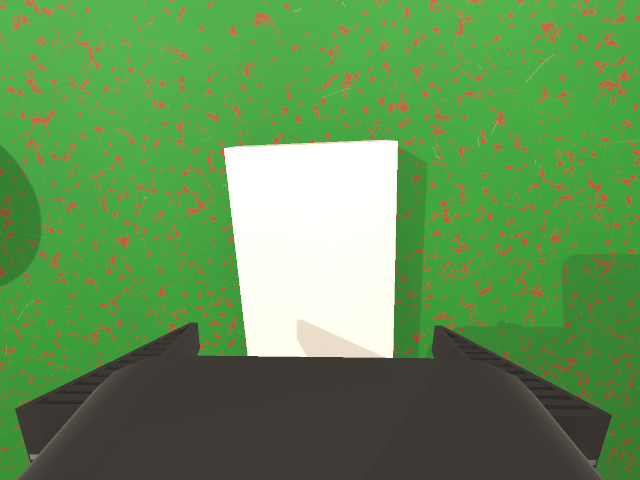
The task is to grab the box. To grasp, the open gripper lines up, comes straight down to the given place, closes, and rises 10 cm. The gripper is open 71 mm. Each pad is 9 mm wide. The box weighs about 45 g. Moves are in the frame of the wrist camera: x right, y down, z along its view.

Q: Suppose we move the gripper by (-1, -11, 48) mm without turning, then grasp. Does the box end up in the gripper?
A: Yes.
